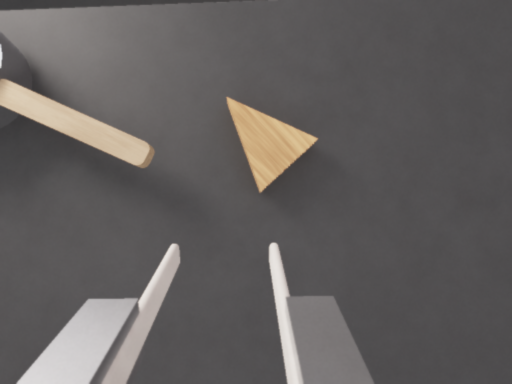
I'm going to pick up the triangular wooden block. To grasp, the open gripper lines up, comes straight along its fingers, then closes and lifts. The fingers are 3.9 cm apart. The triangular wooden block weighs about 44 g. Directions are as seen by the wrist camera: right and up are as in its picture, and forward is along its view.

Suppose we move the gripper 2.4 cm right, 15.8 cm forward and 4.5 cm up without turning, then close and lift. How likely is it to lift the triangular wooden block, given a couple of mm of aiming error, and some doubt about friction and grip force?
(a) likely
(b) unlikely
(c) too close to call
c

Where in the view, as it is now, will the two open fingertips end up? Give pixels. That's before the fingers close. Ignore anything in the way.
(246, 173) and (286, 173)
